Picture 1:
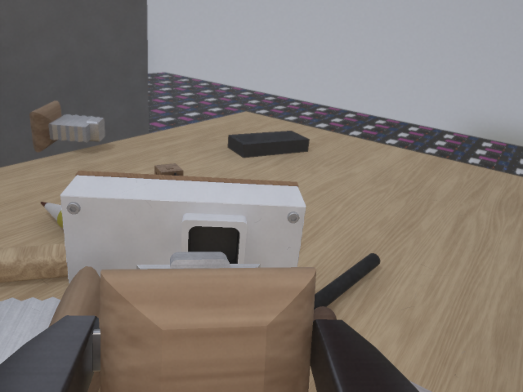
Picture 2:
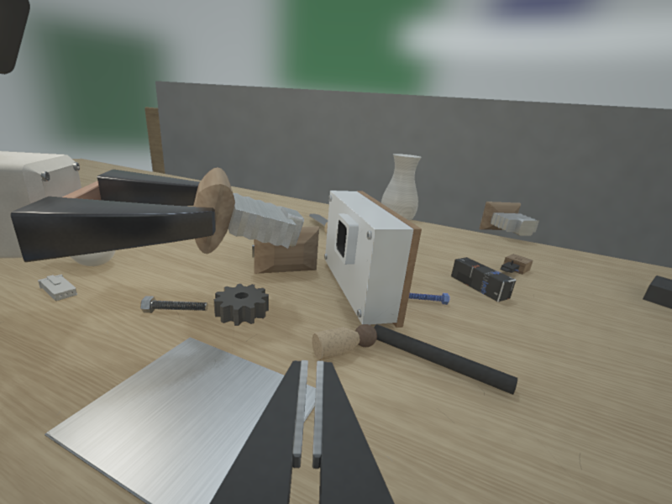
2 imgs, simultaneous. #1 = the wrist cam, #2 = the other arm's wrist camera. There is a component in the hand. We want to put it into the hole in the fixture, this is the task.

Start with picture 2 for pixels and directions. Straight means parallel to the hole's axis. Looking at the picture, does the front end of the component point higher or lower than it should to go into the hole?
lower
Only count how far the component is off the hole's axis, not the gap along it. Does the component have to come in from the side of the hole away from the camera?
Yes
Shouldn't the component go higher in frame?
No
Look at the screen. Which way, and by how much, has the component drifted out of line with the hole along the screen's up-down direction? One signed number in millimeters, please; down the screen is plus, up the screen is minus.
-6.8 mm
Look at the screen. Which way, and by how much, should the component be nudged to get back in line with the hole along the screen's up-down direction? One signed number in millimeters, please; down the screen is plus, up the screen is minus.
+6.8 mm
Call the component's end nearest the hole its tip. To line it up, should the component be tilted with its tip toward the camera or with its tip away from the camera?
Tilt it 10.5° with its tip toward the camera.
